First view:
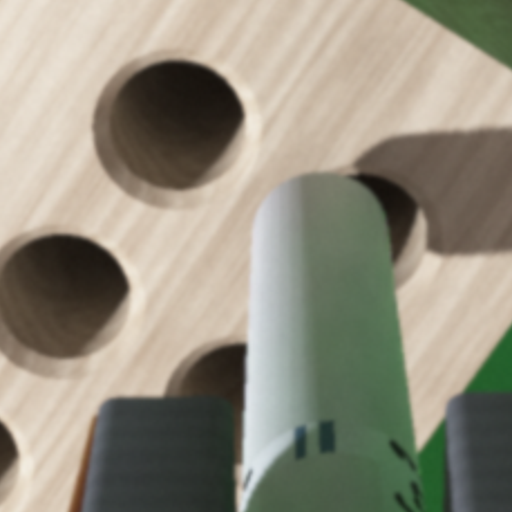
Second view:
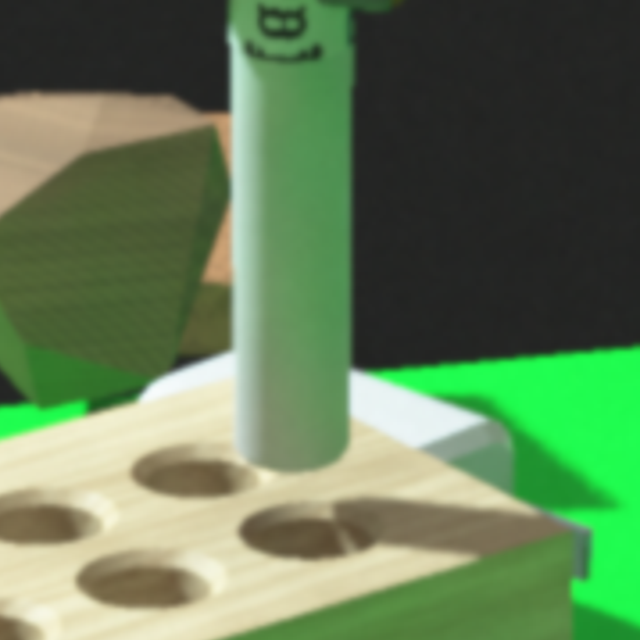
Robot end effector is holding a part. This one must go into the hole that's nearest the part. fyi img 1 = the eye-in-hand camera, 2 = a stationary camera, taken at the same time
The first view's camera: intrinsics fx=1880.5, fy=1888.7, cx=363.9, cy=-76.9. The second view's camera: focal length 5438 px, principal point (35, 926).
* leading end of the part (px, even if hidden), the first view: (320, 230)
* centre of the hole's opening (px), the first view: (360, 243)
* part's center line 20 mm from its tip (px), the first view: (324, 331)
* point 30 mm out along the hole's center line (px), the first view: (365, 389)
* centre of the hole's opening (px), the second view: (312, 530)
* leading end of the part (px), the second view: (292, 451)
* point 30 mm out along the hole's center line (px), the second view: (308, 260)
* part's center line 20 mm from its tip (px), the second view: (291, 274)
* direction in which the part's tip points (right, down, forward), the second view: [0.02, 0.87, 0.49]
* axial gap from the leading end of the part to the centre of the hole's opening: 6.8 mm
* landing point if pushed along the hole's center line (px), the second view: (293, 511)
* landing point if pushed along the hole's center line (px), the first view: (320, 203)
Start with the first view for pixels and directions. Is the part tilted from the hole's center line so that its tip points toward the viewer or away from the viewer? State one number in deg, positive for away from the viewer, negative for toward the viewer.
-1
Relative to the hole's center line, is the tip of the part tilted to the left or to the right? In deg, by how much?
1 degree left
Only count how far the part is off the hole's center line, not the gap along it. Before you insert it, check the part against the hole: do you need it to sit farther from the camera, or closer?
Farther
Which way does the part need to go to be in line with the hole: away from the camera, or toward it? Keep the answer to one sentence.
It needs to go away from the camera.
